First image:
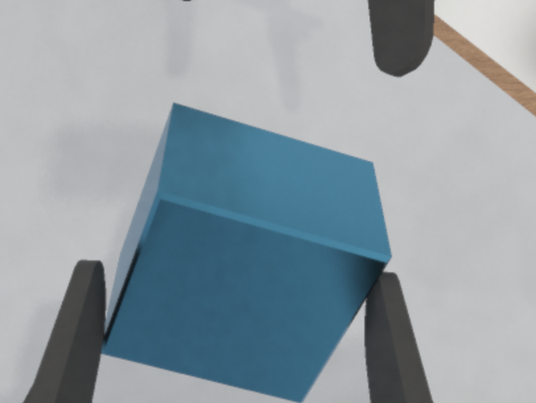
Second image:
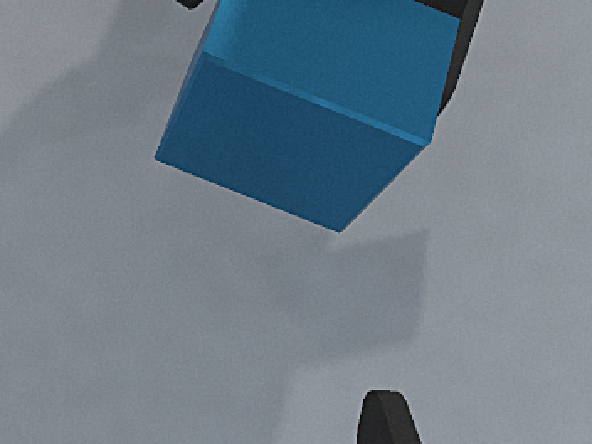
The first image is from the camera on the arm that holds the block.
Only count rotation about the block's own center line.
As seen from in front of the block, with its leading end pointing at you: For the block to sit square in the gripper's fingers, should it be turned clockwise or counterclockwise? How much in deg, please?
17° clockwise
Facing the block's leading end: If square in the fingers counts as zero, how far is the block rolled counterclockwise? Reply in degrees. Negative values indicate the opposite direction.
17
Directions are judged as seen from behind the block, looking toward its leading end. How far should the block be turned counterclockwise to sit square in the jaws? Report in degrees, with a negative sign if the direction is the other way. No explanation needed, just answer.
17
